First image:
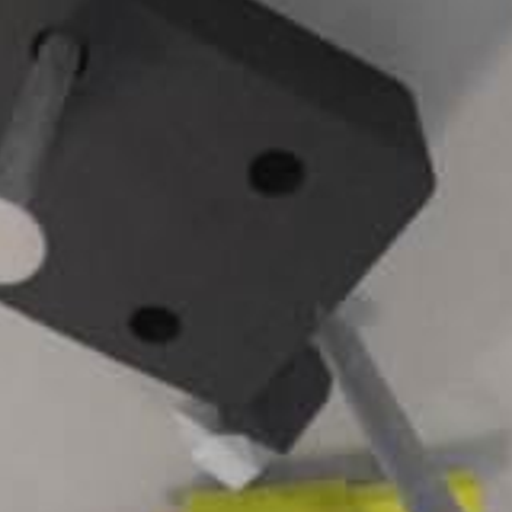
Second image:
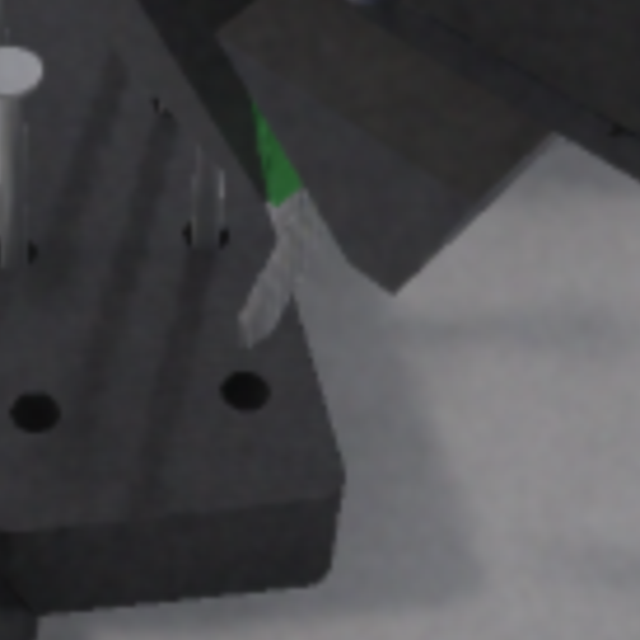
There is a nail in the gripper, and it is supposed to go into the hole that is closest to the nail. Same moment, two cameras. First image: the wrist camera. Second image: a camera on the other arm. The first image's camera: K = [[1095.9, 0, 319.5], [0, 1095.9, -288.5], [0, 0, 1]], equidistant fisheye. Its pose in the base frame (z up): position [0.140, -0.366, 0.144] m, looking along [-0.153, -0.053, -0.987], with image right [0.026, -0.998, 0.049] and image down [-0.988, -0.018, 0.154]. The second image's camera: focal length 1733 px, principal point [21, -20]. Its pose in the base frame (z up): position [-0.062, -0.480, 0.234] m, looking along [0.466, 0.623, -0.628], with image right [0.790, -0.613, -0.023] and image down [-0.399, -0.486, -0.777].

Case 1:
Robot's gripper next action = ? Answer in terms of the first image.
Swing the nail's rear end 15° left, pivoting on its leading end. Move the nail 4 mm left and 7 mm towards the camera. Then push it straight in.
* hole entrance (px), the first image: [276, 173]
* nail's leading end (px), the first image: [320, 308]
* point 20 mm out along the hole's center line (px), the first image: [278, 266]
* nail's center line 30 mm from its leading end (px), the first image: [416, 480]
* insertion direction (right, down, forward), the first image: [-0.05, -0.15, 0.99]
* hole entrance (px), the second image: [245, 391]
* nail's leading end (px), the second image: [243, 347]
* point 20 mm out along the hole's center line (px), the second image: [253, 302]
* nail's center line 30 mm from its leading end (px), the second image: [304, 231]
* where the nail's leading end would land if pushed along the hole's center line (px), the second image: [235, 435]
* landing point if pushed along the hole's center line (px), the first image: [312, 214]

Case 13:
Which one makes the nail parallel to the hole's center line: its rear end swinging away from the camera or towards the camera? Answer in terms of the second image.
away

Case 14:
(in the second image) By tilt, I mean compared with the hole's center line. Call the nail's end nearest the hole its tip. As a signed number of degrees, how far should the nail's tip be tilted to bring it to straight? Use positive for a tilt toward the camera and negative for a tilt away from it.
+9°
